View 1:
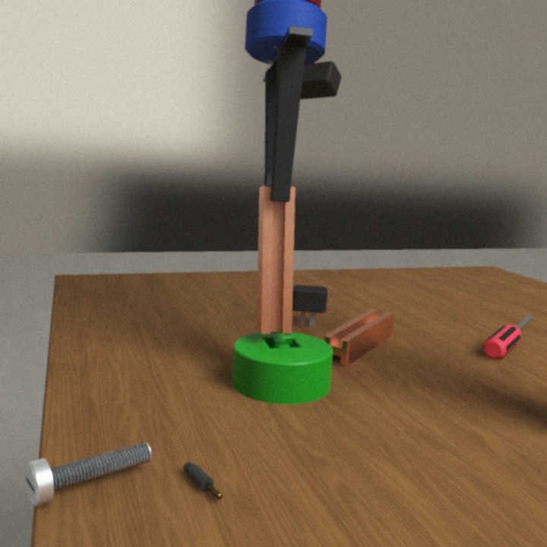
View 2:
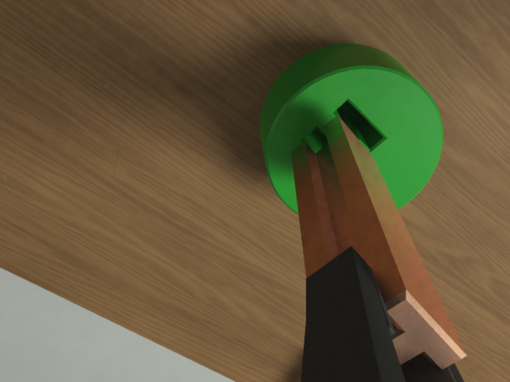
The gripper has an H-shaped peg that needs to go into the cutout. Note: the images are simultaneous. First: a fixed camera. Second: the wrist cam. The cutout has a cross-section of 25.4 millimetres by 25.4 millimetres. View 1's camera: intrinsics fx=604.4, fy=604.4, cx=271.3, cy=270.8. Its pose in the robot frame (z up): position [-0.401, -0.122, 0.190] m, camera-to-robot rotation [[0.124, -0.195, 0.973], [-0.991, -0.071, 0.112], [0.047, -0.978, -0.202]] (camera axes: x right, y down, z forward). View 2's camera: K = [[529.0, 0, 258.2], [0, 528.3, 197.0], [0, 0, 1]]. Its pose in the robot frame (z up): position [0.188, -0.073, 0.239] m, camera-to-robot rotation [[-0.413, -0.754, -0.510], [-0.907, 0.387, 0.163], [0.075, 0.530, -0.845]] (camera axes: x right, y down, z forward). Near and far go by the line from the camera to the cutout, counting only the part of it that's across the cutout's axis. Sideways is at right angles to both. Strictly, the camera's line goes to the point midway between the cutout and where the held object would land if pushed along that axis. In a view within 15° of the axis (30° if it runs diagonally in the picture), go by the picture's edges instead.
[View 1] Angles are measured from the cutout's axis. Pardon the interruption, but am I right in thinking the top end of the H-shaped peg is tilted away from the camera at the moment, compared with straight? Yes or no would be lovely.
Yes
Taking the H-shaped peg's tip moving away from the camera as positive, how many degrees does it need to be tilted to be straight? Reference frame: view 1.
7°
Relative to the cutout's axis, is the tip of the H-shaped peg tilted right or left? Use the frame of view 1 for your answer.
right
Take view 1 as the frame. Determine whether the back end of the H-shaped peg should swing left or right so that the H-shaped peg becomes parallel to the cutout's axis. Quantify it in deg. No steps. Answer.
right, 2 degrees
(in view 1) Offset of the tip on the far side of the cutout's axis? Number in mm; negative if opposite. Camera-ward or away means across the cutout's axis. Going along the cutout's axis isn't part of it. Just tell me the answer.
1.3
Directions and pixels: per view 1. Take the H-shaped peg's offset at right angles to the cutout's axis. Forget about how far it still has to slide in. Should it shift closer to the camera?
Yes
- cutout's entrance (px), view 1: (281, 342)
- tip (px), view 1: (273, 332)
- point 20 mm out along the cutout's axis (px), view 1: (283, 319)
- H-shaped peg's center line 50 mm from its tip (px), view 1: (275, 271)
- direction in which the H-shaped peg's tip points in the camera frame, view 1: [-0.02, 1.00, 0.09]
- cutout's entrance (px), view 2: (344, 139)
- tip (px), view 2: (331, 153)
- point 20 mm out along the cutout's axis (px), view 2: (354, 161)
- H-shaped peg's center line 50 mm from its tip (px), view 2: (348, 209)
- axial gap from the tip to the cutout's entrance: 7.9 mm
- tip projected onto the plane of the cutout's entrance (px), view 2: (328, 145)
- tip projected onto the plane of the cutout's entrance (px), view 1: (273, 341)
